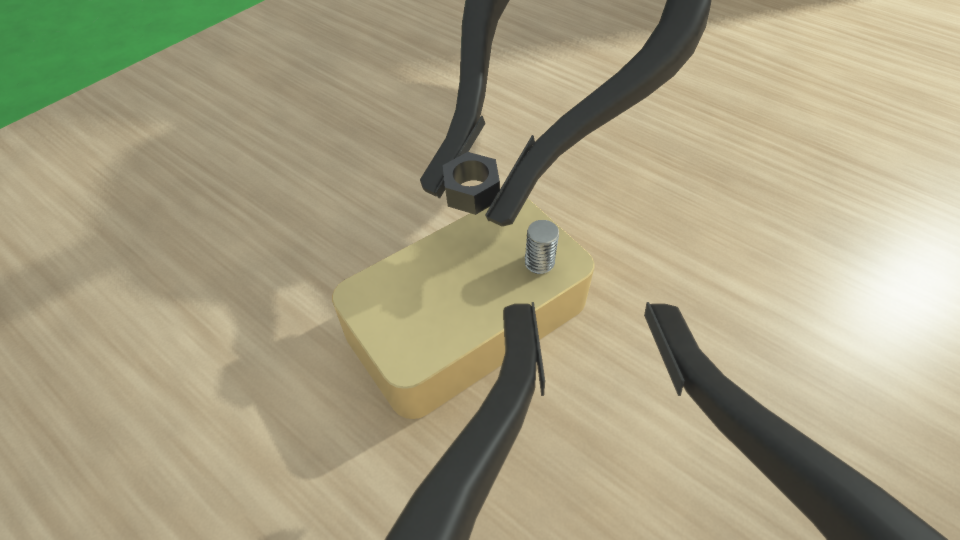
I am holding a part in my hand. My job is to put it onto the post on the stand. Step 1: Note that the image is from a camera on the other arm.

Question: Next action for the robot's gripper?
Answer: Tilt the part's upper end 3° right and 2° away from the camera, pivoting on its bottom. Shift the part 22 mm right and 9 mm toward the camera. Then guide it straight on.
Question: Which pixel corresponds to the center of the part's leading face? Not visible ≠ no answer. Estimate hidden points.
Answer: (472, 193)
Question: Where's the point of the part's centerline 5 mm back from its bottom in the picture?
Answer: (471, 181)
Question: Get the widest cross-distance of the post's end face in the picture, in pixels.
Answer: 32
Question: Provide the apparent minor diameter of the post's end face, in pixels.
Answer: 23
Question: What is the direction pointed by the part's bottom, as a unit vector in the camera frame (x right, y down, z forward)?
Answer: [0.05, 0.59, 0.81]
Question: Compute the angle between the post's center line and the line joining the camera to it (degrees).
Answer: 42
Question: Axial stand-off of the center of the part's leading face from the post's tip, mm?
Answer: 6 mm
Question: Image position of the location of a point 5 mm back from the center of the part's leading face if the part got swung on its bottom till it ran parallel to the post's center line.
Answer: (472, 181)
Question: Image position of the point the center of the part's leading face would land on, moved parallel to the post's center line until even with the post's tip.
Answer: (472, 207)
